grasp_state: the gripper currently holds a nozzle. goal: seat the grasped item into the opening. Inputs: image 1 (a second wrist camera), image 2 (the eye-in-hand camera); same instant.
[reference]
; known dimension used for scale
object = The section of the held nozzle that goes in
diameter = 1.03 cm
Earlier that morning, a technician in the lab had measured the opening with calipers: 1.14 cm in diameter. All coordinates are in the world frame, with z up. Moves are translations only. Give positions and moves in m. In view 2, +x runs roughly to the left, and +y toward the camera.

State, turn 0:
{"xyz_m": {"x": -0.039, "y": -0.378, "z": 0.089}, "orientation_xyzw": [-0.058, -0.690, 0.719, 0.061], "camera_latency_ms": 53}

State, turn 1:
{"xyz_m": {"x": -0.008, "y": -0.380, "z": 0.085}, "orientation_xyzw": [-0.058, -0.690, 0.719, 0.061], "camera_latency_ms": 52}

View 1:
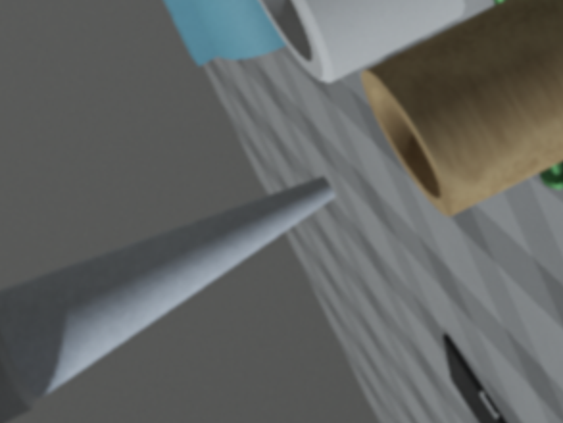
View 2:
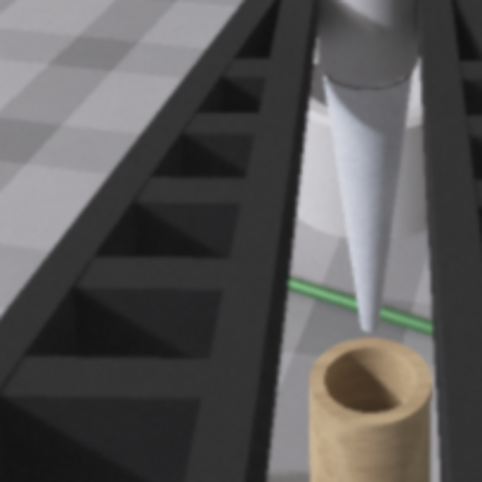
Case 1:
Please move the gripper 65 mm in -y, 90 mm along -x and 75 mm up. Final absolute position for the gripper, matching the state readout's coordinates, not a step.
{"x": -0.098, "y": -0.445, "z": 0.160}
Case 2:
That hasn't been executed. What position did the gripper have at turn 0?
{"x": -0.039, "y": -0.378, "z": 0.089}
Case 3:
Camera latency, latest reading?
52 ms
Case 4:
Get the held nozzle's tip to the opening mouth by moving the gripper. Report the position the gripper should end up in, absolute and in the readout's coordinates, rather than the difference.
{"x": -0.008, "y": -0.381, "z": 0.077}
